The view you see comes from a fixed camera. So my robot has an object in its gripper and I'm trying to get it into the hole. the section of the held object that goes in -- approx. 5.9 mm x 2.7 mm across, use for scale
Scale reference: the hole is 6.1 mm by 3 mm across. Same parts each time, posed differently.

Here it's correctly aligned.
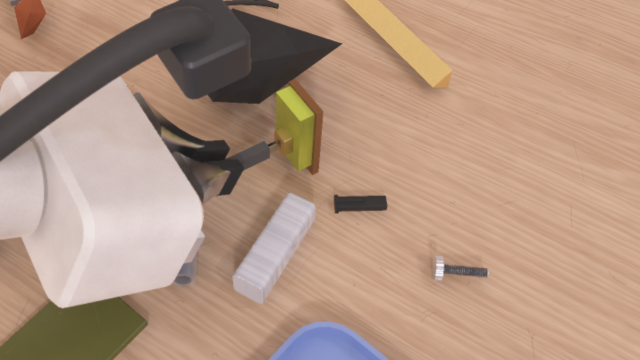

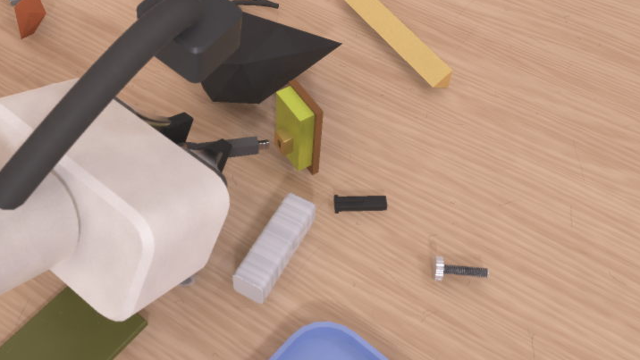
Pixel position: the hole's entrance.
(279, 143)
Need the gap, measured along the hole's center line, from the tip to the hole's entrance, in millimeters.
6.5 mm

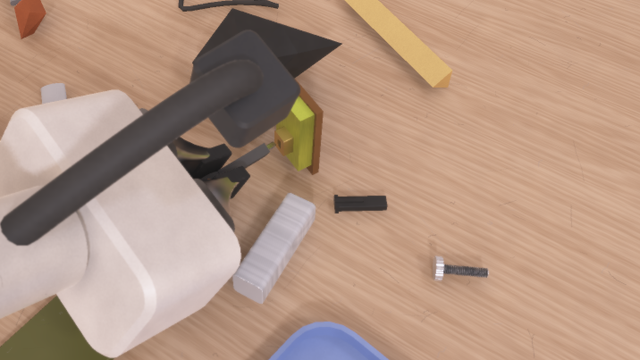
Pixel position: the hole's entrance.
(279, 143)
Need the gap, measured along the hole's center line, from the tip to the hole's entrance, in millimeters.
2.7 mm
